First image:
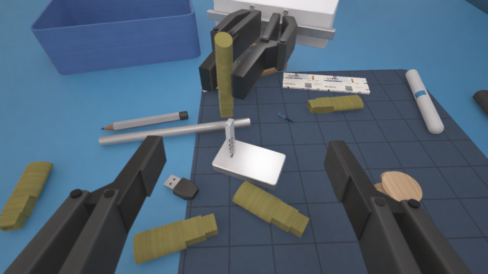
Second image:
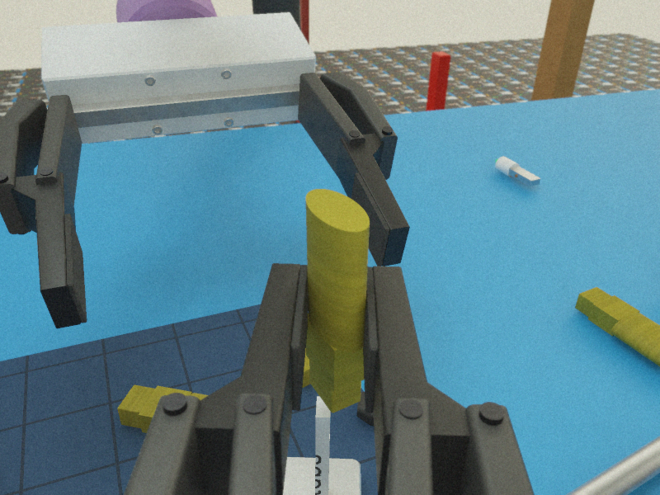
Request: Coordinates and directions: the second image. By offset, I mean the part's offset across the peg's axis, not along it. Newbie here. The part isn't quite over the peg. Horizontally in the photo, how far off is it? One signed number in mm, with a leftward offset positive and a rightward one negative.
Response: -3 mm

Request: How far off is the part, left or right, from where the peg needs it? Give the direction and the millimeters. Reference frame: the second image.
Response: 3 mm right

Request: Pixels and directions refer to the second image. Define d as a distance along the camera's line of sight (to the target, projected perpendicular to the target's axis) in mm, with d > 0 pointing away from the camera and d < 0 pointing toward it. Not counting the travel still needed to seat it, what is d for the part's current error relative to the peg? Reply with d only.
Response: -2

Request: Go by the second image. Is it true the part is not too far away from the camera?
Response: Yes

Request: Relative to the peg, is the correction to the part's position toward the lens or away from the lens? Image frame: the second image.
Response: Away from the lens

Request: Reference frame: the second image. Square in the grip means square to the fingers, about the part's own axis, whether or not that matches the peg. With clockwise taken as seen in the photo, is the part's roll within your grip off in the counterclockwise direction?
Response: Yes

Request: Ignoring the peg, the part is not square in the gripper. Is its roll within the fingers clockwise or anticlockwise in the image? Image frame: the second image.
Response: Anticlockwise

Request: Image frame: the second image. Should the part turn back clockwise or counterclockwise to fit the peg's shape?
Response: clockwise

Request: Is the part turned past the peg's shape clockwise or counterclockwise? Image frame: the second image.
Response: counterclockwise

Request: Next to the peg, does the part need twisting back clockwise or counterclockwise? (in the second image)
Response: clockwise

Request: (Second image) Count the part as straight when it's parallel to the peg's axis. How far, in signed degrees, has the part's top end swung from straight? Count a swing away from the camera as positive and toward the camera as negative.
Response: -2°

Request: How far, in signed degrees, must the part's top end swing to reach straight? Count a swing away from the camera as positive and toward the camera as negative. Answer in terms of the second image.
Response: +2°
